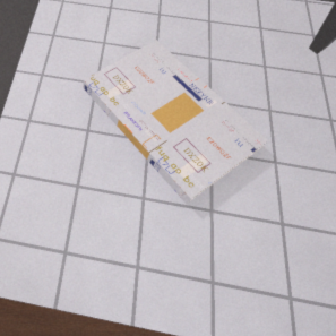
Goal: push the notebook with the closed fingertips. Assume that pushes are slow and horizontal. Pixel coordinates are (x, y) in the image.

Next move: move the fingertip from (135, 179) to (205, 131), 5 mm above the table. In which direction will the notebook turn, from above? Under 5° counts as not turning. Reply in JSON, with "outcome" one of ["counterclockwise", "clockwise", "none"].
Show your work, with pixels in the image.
In the image, it goes mostly right.
The center of mass is at (169, 112).
The push's line passes below the center of mass.
Pushing right, below the center of mass, turns it counterclockwise.
Answer: {"outcome": "counterclockwise"}
